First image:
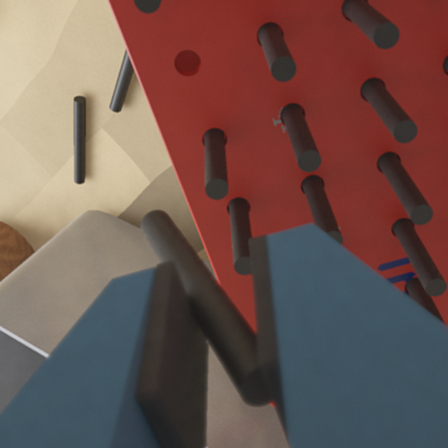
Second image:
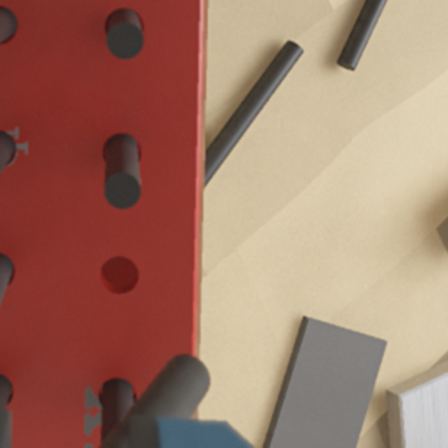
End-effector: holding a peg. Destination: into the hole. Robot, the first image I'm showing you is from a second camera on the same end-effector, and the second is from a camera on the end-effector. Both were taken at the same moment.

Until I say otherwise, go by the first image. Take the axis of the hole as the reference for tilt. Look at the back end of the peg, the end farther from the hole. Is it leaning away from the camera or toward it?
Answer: Toward it
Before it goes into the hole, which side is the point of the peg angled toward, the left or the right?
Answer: It's angled toward the left.
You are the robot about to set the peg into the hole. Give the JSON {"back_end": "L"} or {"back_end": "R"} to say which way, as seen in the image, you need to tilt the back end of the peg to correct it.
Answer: {"back_end": "L"}
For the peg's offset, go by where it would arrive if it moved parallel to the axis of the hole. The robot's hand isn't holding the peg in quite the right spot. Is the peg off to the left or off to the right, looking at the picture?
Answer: It's off to the left.
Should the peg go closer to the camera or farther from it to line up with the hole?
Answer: Closer
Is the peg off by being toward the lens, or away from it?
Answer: Away from the lens, 9.9 mm.
